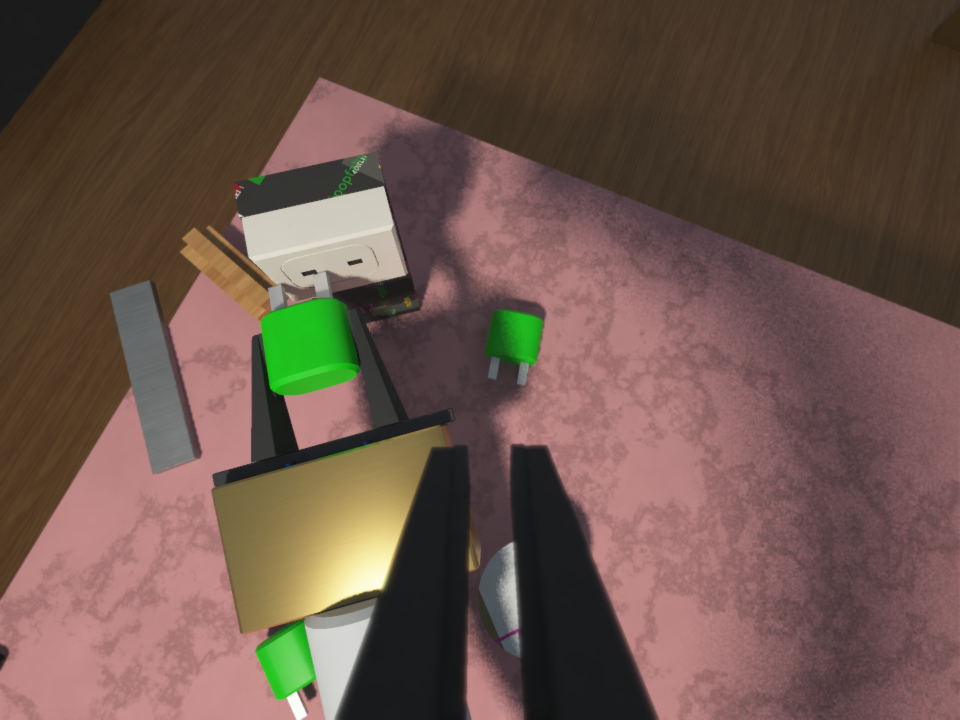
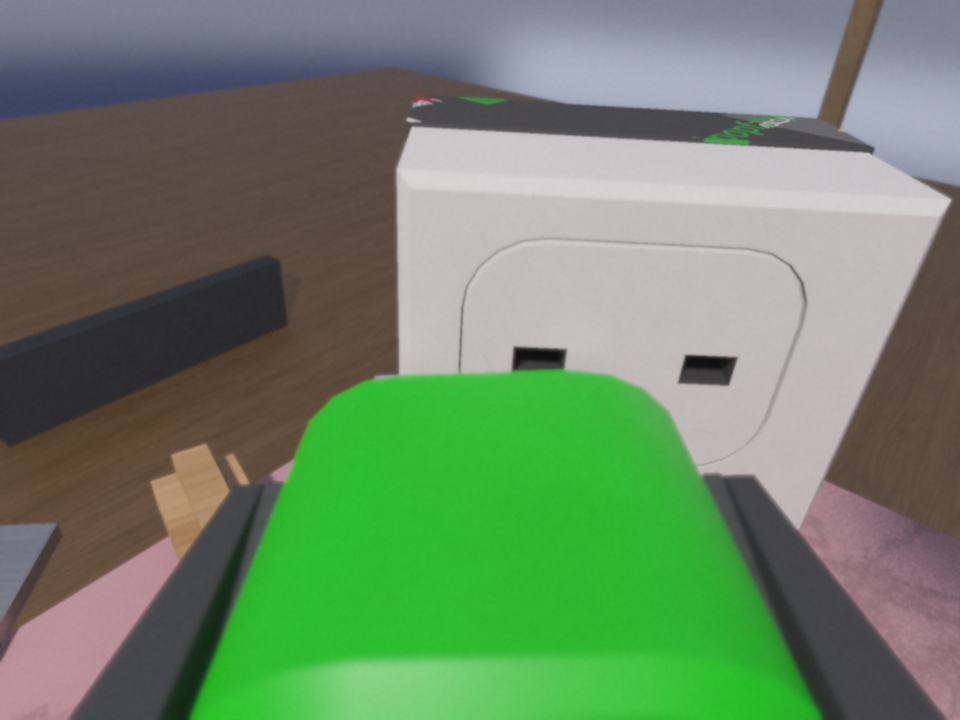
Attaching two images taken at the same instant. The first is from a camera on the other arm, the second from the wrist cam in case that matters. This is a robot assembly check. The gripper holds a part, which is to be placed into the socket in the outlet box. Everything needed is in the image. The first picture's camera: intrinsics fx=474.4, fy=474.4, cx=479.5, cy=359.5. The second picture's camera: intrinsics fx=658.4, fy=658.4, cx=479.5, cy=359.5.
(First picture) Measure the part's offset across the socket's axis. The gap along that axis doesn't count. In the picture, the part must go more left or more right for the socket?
More right
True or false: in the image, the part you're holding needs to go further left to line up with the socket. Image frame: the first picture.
False
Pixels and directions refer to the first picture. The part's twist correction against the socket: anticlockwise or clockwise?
The twist correction is clockwise.
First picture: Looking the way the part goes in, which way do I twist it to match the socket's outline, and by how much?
Clockwise, 5°
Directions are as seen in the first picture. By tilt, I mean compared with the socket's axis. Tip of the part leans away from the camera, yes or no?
Yes
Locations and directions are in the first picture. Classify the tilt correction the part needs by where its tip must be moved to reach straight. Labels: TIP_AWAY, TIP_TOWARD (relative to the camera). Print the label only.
TIP_TOWARD
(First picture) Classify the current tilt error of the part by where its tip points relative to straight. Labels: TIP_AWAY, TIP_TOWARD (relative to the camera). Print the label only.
TIP_AWAY
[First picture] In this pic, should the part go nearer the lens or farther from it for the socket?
Nearer
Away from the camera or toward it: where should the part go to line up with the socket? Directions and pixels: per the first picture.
Toward it
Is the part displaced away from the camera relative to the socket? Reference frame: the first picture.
Yes
